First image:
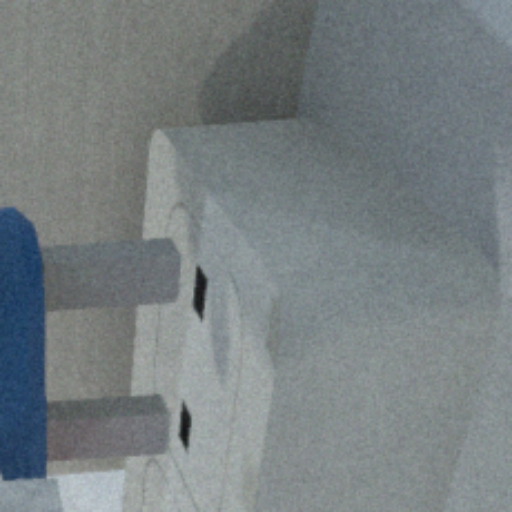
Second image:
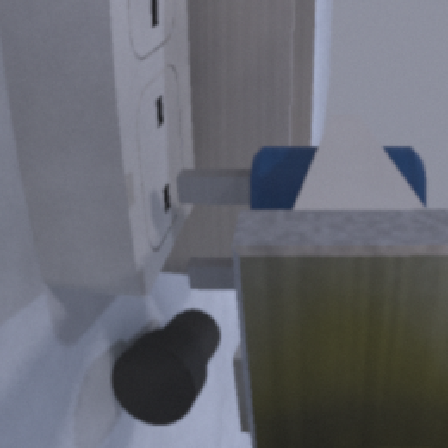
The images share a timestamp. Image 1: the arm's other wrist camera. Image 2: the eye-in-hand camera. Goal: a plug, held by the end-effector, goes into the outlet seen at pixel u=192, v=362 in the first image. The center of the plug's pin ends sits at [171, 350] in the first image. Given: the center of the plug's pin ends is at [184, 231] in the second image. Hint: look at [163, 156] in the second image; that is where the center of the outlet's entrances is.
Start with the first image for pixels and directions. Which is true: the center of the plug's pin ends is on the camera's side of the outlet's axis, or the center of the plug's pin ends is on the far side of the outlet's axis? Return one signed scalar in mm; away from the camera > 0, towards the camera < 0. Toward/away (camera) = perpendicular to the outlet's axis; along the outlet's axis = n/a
-17.8

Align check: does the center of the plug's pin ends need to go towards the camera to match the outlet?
no

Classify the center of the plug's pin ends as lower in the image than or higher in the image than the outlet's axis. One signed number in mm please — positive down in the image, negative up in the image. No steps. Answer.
-1.7

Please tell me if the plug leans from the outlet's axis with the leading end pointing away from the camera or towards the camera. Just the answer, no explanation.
towards

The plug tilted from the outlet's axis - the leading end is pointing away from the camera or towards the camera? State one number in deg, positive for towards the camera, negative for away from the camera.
4
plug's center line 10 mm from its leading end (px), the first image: [87, 355]
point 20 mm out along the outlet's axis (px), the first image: [46, 374]
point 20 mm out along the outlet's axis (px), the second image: [247, 160]
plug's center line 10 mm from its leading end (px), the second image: [229, 232]
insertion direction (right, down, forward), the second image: [-1.00, -0.05, 0.05]
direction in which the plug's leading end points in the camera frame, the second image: [-1.00, 0.00, 0.00]
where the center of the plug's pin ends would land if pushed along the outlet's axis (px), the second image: [150, 229]
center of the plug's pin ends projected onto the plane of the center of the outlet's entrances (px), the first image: [236, 345]
